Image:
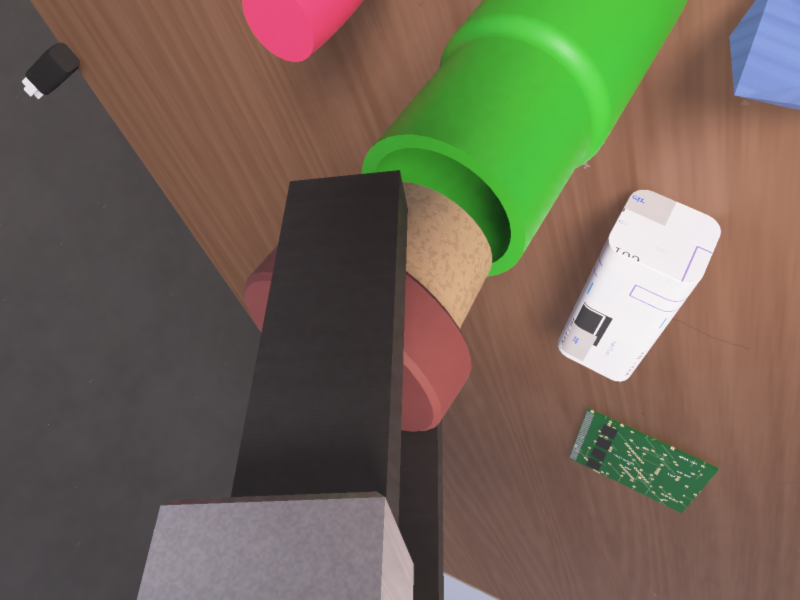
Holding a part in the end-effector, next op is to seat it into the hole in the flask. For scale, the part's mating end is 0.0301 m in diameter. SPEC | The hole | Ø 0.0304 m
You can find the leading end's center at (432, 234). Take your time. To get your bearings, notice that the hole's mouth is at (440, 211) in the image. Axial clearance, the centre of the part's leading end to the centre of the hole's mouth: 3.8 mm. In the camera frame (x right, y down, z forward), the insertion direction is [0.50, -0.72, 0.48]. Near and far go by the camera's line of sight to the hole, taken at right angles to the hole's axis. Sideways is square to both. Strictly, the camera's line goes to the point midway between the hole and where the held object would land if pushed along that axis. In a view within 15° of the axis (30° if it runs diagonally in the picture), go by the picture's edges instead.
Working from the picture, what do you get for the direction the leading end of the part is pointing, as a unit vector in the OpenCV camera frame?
[0.54, -0.72, 0.44]
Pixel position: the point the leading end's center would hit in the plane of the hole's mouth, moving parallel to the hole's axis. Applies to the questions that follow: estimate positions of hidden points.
(441, 221)
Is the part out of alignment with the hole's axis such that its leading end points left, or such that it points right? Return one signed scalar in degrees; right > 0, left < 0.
+1.4
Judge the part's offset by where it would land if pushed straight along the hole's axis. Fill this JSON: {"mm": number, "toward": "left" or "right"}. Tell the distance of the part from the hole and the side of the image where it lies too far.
{"mm": 1, "toward": "right"}
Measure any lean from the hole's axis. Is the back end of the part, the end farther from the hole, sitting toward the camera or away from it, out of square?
Away from it
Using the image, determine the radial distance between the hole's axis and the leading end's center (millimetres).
3 mm
